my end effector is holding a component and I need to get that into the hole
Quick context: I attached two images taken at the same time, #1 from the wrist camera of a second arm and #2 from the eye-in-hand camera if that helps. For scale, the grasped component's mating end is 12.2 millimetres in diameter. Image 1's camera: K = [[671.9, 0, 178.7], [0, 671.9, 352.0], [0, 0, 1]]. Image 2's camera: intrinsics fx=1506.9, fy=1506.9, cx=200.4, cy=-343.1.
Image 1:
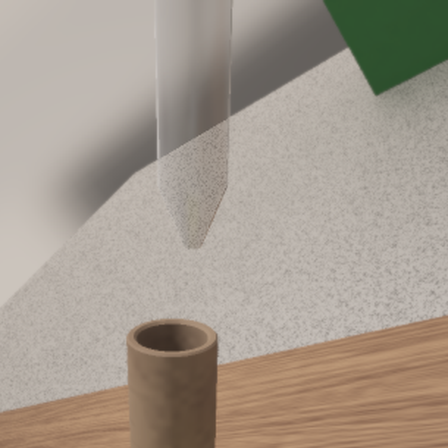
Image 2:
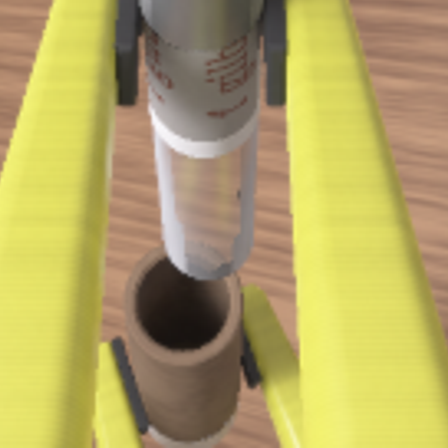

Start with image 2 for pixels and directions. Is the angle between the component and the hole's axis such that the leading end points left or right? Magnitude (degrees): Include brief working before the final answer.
Leading end at (209, 259)
50 mm back along its center line: (205, 117)
If it were straight, that would be at (208, 118)
The difference has a component of 2.7 px left
At about 8.77 px/mm, that's 2.7 / 8.77 = 0.3 mm
Its tail end leans asin(0.3 / 50) = 0° that way
Answer: 0 degrees
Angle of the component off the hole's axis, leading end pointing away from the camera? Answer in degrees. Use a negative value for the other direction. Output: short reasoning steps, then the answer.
If it were straight, the component would be seen about 17° from end-on
It's seen about 17° from end-on
Its tail end leans 17 - 17 = 0°
Answer: 0
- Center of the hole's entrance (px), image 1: (172, 335)
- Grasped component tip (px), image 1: (192, 246)
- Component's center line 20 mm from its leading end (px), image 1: (193, 132)
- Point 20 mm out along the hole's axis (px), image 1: (171, 235)
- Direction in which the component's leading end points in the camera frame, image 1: [0.01, 0.91, 0.42]
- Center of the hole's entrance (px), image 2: (183, 300)
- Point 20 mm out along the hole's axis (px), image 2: (180, 257)
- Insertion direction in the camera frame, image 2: [0.01, 0.63, 0.78]
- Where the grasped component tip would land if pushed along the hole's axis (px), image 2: (210, 298)
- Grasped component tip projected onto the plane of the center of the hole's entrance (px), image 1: (191, 337)
